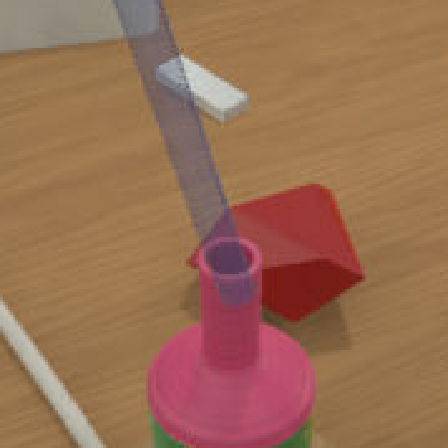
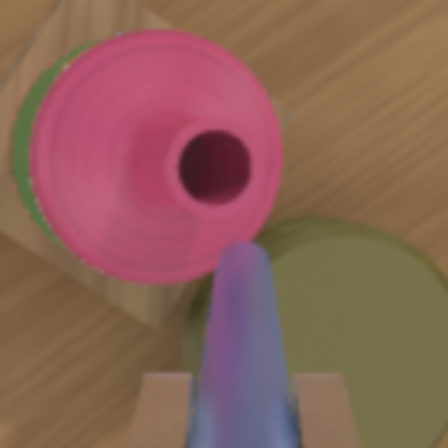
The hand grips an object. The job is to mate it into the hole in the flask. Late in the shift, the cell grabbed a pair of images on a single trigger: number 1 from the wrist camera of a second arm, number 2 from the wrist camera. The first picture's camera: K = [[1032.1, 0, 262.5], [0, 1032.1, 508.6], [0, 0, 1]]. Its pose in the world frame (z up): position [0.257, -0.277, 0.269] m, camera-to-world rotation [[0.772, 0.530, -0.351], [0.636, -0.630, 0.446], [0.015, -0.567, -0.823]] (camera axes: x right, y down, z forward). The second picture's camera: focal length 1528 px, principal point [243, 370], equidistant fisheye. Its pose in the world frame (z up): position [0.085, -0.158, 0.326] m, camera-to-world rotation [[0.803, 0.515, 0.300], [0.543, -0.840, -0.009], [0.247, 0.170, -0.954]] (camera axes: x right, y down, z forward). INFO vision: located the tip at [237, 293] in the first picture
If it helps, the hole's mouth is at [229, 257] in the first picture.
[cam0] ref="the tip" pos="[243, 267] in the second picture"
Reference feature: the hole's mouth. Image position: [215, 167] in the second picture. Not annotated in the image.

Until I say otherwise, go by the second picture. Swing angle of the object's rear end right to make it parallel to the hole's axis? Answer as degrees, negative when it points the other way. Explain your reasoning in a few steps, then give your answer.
Tip at [243, 267]
50 mm back along its center line: [243, 316]
If it were straight, that would be at [348, 312]
The difference has a component of 101.1 px left
At about 8.18 px/mm, that's 101.1 / 8.18 = 12.4 mm
Its rear end leans asin(12.4 / 50) = 14° that way, so its tip points right
Final answer: 14
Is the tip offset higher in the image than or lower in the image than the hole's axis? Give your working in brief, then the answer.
Tip at [243, 267], hole at [215, 167]
Gap along the axis ≈ 3.1 mm
Pushed straight in, it lands at [238, 265]
Its miss has a component of 98.4 px toward the bottom of the picture
Scale that way ≈ 6.62 px/mm
Offset = 98.4 / 6.62 = 14.9 mm
Final answer: Lower
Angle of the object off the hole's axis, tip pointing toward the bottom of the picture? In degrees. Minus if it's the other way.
0
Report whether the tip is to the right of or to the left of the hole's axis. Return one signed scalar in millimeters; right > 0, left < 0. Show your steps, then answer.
Tip at [243, 267], hole at [215, 167]
Gap along the axis ≈ 3.1 mm
Pushed straight in, it lands at [238, 265]
Its miss has a component of 23.1 px right
Scale that way ≈ 6.46 px/mm
Offset = 23.1 / 6.46 = 3.6 mm
Final answer: 3.6
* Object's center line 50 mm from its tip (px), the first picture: [170, 96]
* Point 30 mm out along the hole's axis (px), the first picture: [228, 148]
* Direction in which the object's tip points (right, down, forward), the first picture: [0.23, 0.57, 0.79]
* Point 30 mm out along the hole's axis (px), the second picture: [267, 177]
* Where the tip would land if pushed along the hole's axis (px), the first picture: [237, 303]
